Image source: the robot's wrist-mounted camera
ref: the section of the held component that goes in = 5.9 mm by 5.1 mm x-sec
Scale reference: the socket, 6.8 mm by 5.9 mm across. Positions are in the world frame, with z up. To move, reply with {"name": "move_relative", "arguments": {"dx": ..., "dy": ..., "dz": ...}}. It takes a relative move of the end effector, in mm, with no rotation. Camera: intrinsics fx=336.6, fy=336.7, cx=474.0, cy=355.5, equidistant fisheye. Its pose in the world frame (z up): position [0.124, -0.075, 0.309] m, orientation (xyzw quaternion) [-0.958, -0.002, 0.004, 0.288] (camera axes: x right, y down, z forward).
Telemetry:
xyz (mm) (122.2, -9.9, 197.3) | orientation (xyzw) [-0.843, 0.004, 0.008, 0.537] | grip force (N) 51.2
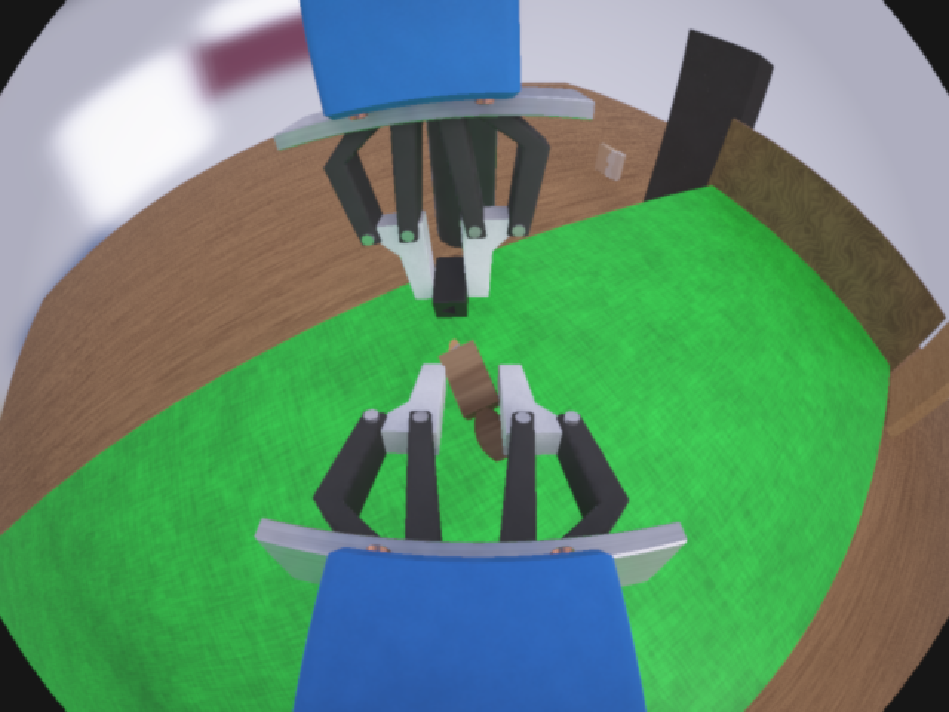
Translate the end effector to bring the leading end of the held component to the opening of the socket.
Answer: {"name": "move_relative", "arguments": {"dx": -1.6, "dy": 11.7, "dz": 4.8}}
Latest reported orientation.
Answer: [-0.843, 0.004, 0.008, 0.537]
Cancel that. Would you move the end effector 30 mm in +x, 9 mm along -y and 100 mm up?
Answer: {"name": "move_relative", "arguments": {"dx": 30.0, "dy": -9.0, "dz": 100.0}}
